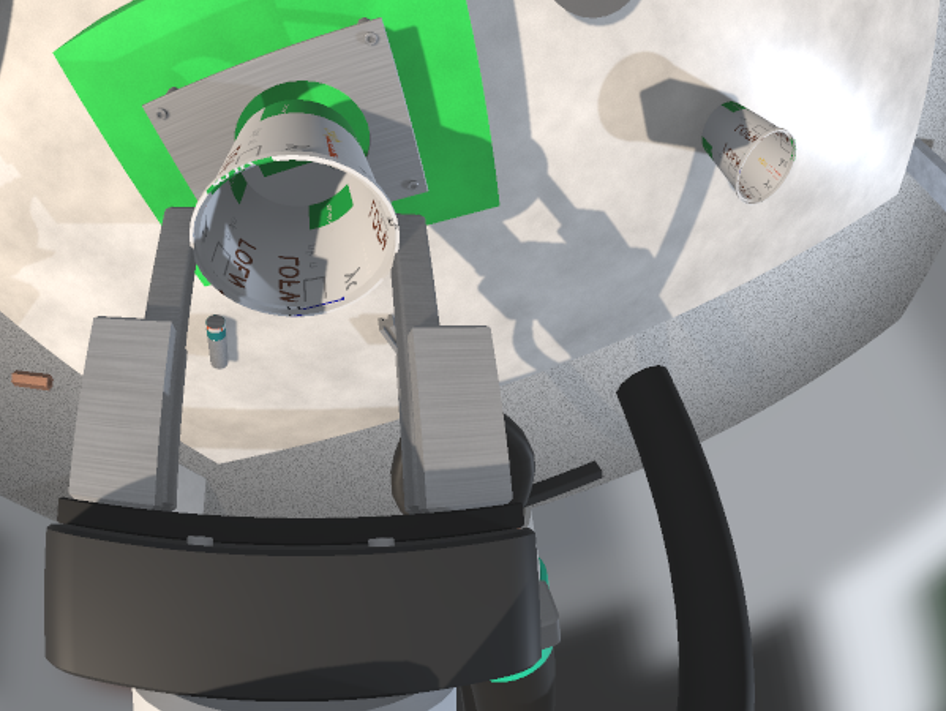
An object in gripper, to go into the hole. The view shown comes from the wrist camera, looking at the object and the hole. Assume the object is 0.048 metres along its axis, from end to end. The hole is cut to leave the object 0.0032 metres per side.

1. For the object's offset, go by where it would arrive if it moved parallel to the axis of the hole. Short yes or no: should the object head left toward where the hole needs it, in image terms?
No
